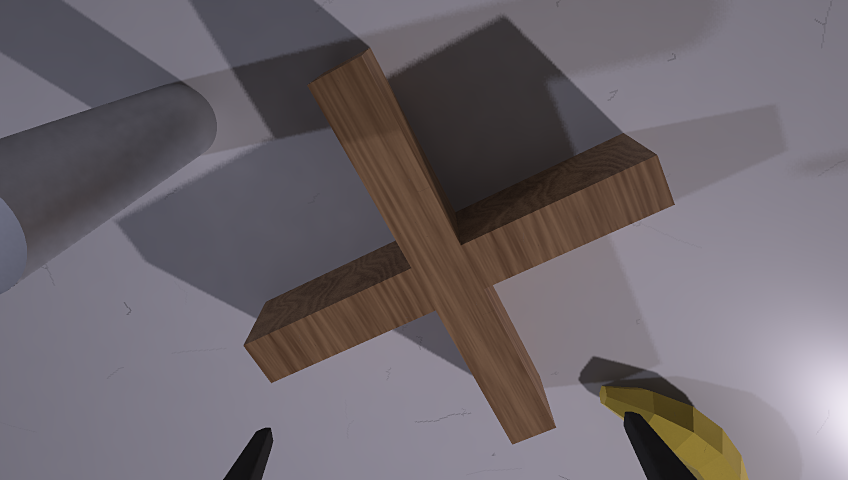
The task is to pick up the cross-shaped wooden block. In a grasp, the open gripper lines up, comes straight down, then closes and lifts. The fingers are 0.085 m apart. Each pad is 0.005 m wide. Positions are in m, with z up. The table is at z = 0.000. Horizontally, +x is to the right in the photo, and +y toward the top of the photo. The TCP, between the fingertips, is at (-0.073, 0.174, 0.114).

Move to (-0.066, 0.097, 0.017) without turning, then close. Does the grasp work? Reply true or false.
false
